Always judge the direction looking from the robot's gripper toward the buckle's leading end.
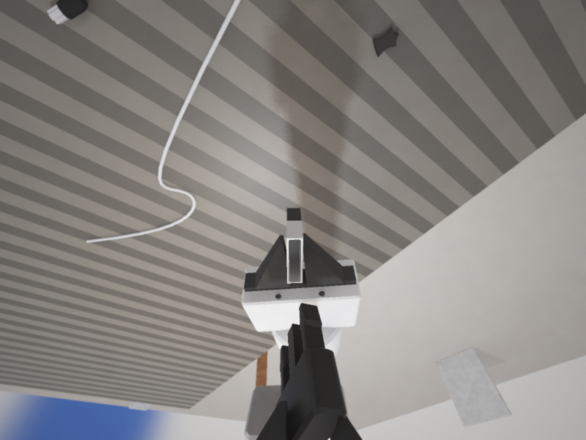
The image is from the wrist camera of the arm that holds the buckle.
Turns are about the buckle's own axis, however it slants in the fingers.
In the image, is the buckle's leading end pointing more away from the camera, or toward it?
away
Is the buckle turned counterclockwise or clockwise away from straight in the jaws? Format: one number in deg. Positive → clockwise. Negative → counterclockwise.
+18.3
